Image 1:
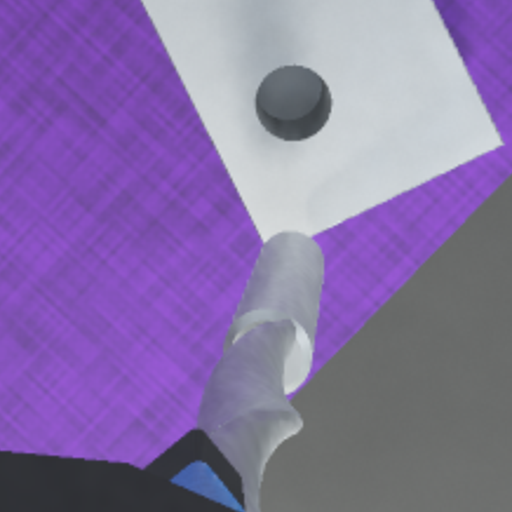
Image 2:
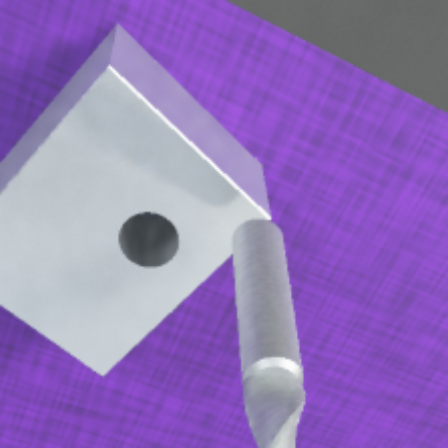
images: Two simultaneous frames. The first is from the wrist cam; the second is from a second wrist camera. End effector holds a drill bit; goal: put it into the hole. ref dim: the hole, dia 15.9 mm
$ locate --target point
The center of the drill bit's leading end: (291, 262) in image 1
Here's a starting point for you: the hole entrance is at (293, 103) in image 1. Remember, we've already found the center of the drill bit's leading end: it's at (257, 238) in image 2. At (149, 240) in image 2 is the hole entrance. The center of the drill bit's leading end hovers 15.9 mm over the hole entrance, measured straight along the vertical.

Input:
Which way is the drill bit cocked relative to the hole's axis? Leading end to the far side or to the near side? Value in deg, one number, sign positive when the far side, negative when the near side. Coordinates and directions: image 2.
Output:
-7
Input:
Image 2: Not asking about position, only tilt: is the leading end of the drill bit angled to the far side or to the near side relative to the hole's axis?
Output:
Near side
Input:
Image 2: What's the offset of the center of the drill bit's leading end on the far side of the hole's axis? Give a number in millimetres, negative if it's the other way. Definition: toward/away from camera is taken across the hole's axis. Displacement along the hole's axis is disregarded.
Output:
-8
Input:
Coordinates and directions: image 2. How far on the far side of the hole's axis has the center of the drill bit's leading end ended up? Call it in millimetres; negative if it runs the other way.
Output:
-8
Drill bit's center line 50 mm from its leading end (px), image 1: (268, 349)
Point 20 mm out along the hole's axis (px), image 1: (298, 117)
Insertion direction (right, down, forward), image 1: [0.06, -0.05, 1.00]
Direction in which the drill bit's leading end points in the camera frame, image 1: [0.17, -0.01, 0.99]
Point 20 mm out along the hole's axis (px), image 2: (146, 278)
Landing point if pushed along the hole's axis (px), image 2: (253, 209)
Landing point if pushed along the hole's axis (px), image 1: (288, 239)
